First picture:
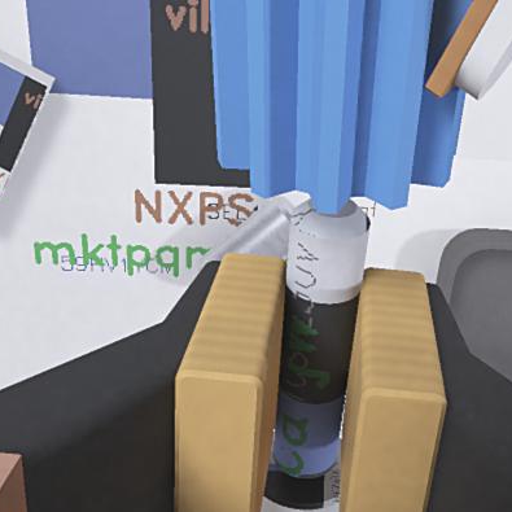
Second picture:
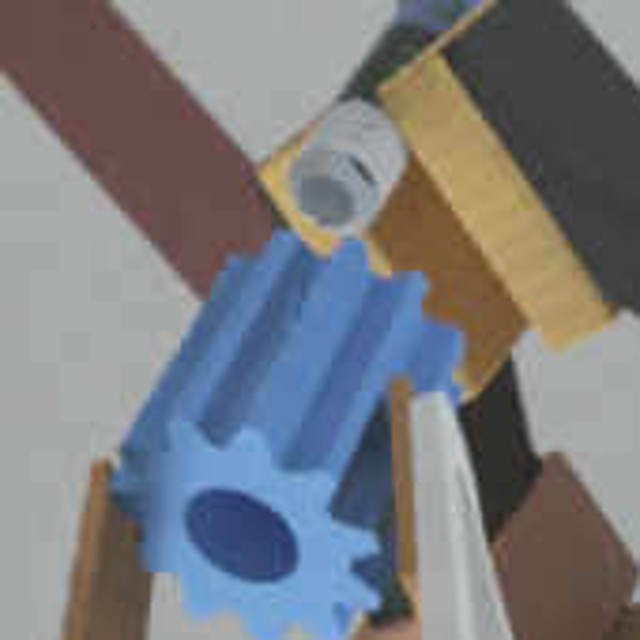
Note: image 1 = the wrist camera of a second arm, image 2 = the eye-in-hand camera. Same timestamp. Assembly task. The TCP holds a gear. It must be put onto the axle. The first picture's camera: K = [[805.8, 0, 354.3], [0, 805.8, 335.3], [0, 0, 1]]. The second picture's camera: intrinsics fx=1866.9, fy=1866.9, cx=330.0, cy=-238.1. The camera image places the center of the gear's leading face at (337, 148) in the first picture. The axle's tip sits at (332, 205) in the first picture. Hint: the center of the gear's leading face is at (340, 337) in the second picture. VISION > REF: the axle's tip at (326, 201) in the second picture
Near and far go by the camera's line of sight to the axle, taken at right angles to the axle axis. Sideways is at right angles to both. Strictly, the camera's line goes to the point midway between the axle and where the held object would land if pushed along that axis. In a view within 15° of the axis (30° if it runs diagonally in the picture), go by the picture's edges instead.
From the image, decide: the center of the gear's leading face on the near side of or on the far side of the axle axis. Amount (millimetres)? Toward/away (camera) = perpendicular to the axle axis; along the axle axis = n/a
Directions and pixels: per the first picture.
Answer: 8.0 mm to the near side
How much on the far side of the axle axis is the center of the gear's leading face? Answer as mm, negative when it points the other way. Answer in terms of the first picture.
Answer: -8.0
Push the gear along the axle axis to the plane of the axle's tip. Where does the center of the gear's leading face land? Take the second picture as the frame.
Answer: (379, 267)
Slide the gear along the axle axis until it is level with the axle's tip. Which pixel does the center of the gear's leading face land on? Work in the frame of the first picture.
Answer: (327, 241)
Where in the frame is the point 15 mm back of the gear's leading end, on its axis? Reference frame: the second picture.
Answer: (278, 461)
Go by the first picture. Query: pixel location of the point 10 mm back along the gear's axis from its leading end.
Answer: (342, 49)
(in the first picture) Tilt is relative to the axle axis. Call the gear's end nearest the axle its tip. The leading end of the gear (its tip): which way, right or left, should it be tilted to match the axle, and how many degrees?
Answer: Left, 2.7°
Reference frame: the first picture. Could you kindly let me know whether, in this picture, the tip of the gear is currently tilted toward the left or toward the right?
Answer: The tip is tilted toward the right.
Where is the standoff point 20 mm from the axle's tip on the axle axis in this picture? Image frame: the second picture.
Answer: (242, 332)
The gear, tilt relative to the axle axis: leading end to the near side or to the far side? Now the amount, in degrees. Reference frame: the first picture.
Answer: 3.6° to the far side
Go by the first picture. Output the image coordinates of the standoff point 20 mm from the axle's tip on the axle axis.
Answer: (352, 27)
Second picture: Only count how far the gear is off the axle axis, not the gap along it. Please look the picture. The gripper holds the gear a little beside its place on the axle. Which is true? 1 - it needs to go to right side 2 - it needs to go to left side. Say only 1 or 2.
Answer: 2
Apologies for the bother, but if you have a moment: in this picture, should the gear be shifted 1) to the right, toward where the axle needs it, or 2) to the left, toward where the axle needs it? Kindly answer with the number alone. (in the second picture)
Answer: 2
